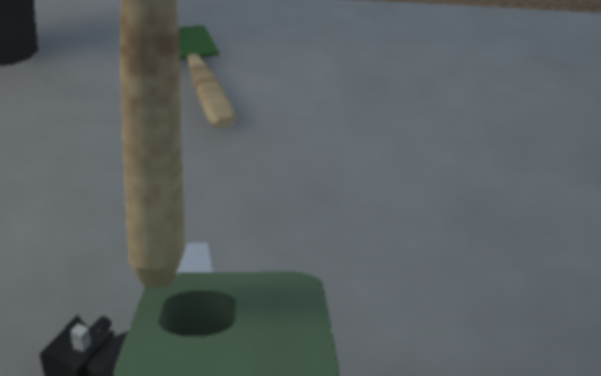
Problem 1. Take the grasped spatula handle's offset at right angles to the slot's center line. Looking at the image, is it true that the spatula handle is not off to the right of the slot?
Yes

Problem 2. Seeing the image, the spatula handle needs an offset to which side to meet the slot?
The right

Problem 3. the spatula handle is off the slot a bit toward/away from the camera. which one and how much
away, 5 mm

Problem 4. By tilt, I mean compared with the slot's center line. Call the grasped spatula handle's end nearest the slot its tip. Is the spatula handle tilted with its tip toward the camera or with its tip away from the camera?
It's tilted 2° with its tip toward the camera.
